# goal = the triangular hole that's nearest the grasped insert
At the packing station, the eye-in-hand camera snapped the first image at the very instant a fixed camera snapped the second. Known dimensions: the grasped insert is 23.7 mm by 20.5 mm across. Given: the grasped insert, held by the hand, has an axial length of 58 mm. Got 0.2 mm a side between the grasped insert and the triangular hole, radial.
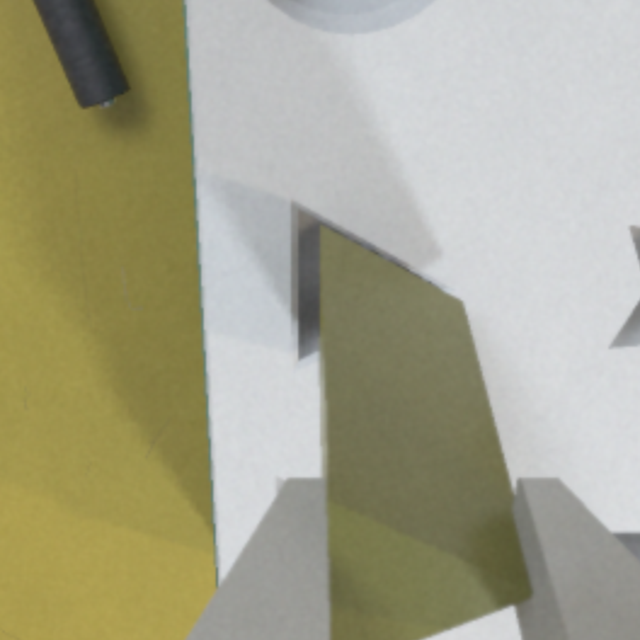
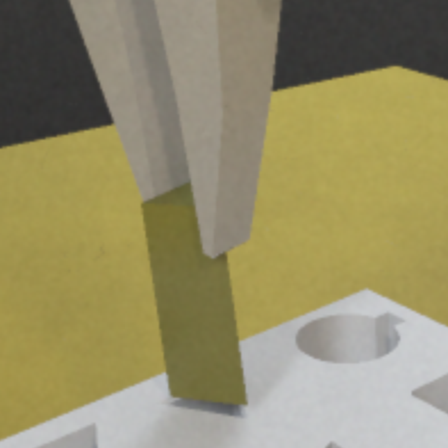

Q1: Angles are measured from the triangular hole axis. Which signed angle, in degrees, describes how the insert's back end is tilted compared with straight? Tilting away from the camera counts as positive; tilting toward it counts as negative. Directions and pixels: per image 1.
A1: +5°
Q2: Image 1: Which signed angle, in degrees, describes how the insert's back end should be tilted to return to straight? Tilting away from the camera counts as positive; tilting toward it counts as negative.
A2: -5°
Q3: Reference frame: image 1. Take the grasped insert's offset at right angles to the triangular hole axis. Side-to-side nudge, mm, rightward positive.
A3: -2.9 mm
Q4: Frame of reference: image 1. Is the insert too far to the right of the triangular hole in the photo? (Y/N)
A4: Y
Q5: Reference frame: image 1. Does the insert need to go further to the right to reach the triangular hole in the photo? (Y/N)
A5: N
